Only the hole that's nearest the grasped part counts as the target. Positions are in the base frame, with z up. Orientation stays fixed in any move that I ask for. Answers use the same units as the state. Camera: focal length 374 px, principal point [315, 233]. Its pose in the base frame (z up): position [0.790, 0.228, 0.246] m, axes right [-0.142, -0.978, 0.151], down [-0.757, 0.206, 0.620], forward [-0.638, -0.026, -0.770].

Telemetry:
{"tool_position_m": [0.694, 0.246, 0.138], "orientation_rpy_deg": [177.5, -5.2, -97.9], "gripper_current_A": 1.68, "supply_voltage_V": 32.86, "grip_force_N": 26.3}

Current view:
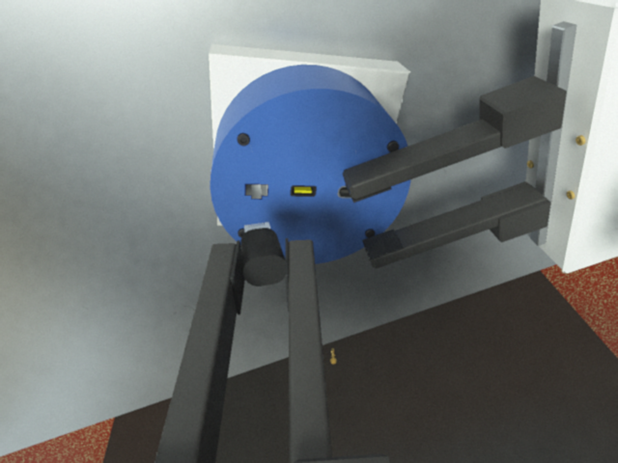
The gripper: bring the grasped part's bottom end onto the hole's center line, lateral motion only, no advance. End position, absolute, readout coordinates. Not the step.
[0.694, 0.245, 0.138]
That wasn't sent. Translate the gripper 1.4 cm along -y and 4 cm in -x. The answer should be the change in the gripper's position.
[-0.040, -0.014, 0.000]
